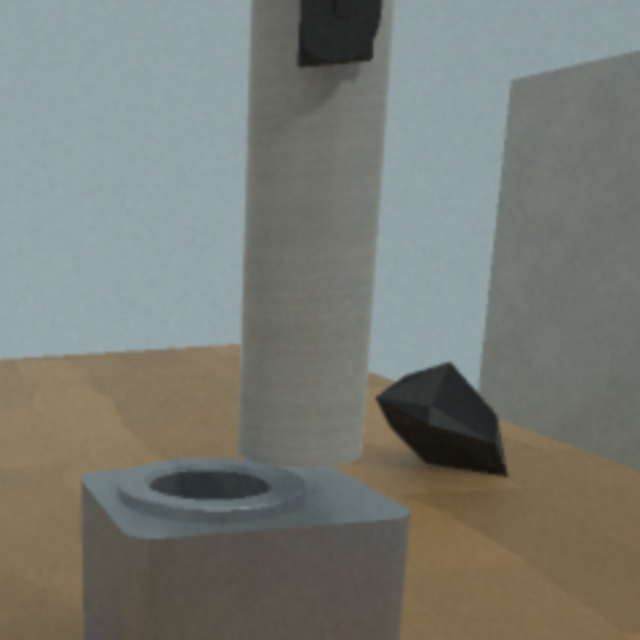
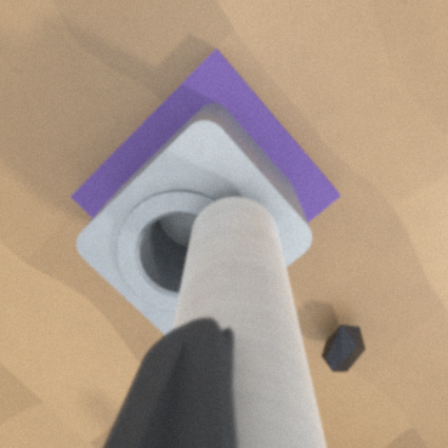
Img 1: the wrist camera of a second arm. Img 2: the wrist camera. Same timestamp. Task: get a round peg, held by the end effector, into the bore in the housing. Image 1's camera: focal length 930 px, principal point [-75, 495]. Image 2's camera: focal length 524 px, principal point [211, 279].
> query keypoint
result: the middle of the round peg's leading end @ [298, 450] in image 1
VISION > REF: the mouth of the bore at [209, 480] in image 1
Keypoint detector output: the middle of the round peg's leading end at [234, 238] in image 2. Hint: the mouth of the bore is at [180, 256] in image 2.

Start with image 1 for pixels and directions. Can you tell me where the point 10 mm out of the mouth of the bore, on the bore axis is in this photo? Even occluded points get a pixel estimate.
[210, 443]
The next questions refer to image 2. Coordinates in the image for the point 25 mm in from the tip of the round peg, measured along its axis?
[234, 270]
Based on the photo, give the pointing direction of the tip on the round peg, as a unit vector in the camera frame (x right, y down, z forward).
[0.04, -0.43, 0.90]
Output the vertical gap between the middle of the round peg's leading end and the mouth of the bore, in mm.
7.9
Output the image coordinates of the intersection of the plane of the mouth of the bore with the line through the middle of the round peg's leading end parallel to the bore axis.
[234, 231]
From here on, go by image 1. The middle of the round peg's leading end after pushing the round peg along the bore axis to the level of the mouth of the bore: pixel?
[296, 480]
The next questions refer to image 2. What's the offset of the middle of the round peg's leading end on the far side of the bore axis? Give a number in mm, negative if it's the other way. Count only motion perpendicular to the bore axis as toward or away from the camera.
-12.5
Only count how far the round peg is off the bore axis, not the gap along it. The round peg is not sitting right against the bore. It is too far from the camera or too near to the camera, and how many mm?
Too near to the camera, by 12.5 mm.
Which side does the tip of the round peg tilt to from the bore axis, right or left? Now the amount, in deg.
1° left
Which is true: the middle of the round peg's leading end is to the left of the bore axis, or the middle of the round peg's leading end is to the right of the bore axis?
right
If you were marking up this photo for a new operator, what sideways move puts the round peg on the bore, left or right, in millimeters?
Left, 17.3 mm
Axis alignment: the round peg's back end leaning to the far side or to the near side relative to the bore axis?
far side
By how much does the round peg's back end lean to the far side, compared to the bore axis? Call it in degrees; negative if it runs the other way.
2
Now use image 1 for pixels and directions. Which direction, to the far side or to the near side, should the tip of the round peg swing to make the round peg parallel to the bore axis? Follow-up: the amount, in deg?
2° to the near side
